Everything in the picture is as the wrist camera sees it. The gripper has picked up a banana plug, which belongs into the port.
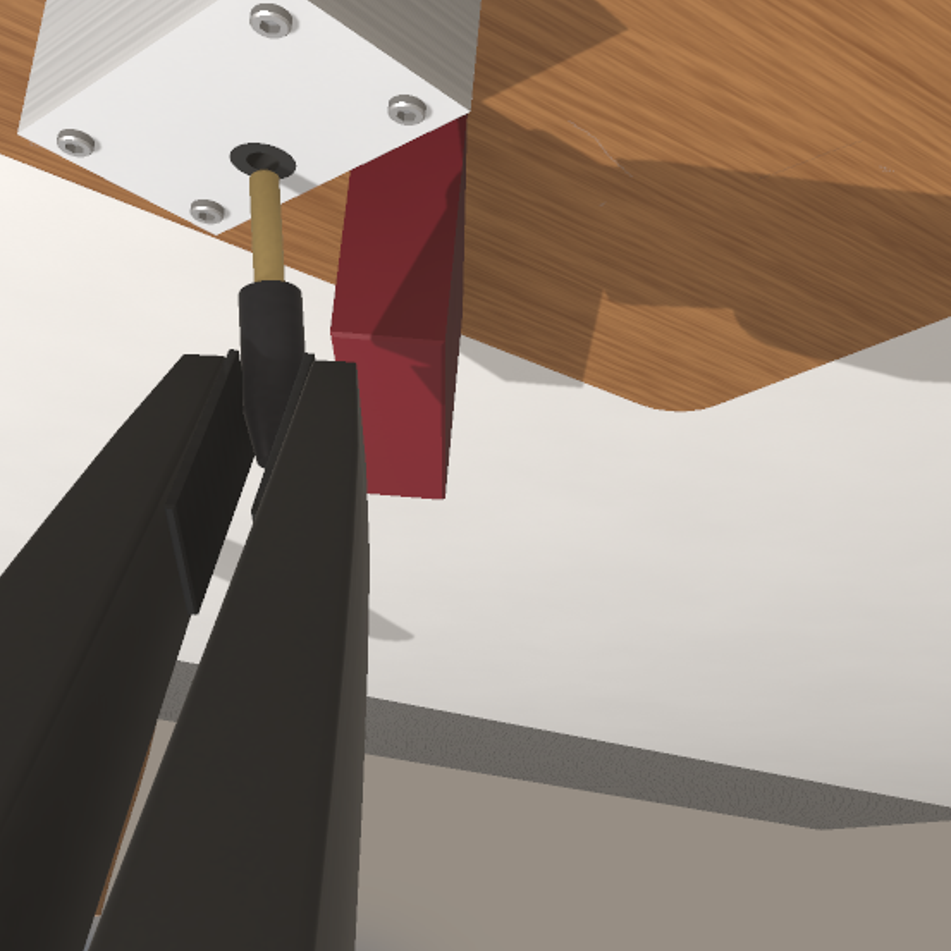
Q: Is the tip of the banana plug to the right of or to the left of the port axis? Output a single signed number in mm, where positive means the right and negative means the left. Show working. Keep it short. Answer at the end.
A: Leading end at (263, 175), port at (263, 161)
Gap along the axis ≈ 1.3 mm
Pushed straight in, it lands at (265, 166)
Its miss has a component of 2.9 px to the right
Scale that way ≈ 7.66 px/mm
Offset = 2.9 / 7.66 = 0.4 mm
Answer: 0.4
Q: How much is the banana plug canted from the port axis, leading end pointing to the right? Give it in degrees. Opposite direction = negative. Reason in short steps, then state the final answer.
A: Leading end at (263, 175)
30 mm back along its center line: (274, 379)
If it were straight, that would be at (233, 380)
The difference has a component of 40.7 px to the right
At about 8.04 px/mm, that's 40.7 / 8.04 = 5.1 mm
Its tail end leans asin(5.1 / 30) = 10° that way, so its leading end points to the left
Answer: -10
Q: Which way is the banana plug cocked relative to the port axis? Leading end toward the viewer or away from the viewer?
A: Away
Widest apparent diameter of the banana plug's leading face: 21 px
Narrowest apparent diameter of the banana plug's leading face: 11 px
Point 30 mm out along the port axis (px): (232, 367)
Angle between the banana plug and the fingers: 32 deg
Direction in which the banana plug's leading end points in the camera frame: [-0.10, -0.94, 0.33]
